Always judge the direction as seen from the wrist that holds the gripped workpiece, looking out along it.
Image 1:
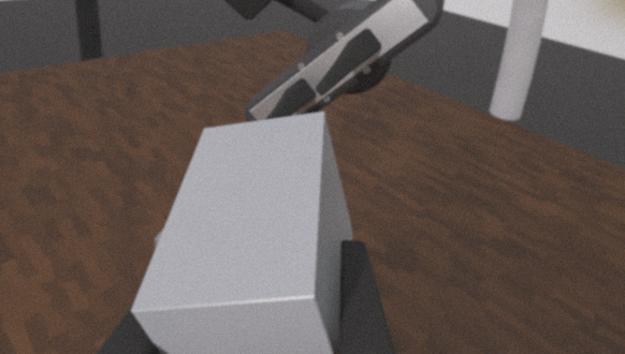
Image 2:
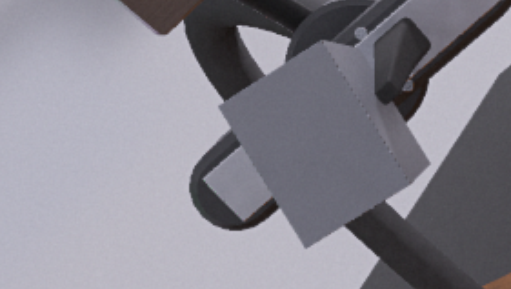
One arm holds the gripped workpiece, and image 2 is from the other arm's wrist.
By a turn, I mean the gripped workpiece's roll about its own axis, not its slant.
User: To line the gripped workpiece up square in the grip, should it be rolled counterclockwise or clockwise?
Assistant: clockwise
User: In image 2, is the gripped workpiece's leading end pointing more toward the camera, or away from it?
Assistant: toward
